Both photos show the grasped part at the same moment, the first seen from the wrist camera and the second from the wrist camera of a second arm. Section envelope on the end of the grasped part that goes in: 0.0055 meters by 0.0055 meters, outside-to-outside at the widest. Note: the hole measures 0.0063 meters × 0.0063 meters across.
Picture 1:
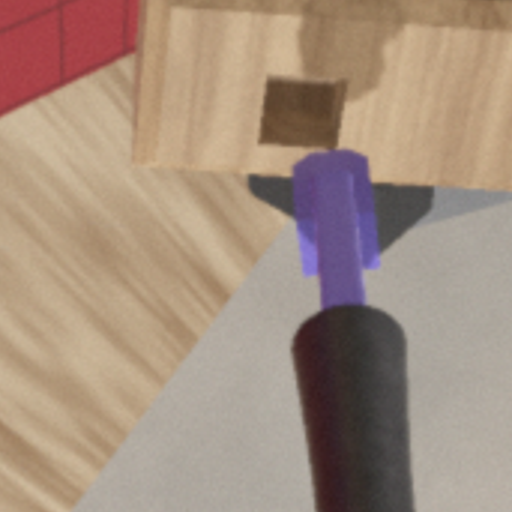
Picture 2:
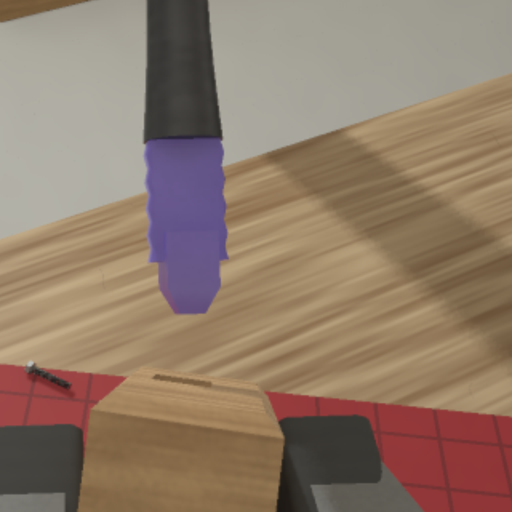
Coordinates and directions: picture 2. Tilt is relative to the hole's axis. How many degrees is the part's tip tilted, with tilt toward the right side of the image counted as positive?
9°
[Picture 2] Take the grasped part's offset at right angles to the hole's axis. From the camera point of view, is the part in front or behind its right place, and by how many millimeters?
In front, 2 mm
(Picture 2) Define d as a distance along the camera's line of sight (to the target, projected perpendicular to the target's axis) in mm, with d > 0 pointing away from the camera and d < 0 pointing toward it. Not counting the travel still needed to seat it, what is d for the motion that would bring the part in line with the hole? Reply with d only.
2
